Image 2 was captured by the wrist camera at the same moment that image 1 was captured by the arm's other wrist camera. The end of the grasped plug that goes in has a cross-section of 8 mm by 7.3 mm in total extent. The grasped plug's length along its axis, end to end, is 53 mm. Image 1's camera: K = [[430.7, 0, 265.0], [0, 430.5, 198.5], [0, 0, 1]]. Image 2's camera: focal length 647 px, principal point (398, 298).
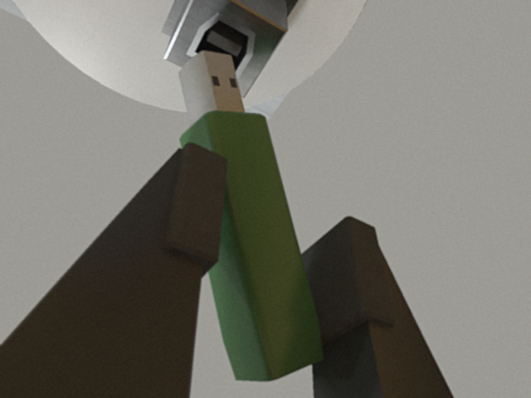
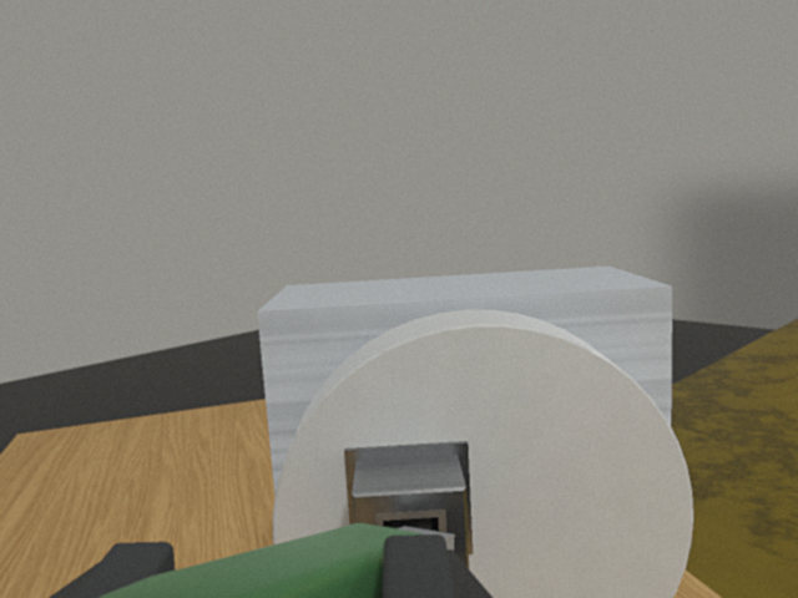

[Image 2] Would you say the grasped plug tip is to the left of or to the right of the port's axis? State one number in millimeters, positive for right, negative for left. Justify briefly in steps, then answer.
Tip at (428, 556), port at (412, 542)
Gap along the axis ≈ 6.4 mm
Pushed straight in, it lands at (426, 533)
Its miss has a component of 15.0 px right
Scale that way ≈ 6.41 px/mm
Offset = 15.0 / 6.41 = 2.3 mm
Answer: +2.3
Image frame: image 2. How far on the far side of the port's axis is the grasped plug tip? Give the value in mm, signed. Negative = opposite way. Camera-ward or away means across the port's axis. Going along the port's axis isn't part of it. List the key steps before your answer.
Image 2: tip at (428, 556), port at (412, 542)
Image 1: tip at (207, 63), port at (224, 45)
Let g be the gap along the axis, d the offset away from image 2's camera, and s the offset to the right in image 2
s ≈ 2.3 mm
In image 2 it looks 2.1 mm out along the axis: 0.5 g + 0.87 d - 0.02 s = 2.1
In image 1 it looks 3.4 mm out along the axis: 0.46 g - 0.84 d - 0.28 s = 3.4
Solving: g = 6.5 mm, d = -1.3 mm
Answer: -1.3
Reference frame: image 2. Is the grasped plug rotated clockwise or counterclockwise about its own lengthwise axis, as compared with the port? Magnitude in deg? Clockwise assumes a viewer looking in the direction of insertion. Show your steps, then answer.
Across its tip, its midline runs from (427, 582) to (429, 530)
Matched to the port, that would run from (428, 582) to (429, 530)
So it's rolled about 2° clockwise
Answer: 2° clockwise
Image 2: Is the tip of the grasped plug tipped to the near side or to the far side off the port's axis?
far side
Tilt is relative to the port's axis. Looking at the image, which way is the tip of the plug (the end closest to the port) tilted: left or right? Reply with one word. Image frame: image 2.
right
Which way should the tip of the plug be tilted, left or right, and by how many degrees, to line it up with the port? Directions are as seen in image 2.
Left, 27 degrees
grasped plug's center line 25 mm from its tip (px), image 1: (238, 197)
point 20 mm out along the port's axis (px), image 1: (215, 108)
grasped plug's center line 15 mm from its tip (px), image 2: (376, 577)
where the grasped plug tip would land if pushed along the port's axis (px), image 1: (210, 45)
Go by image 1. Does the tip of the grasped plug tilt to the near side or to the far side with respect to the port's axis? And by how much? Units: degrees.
29° to the near side
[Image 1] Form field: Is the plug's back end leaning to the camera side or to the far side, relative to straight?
The back end leans 29° to the far side.
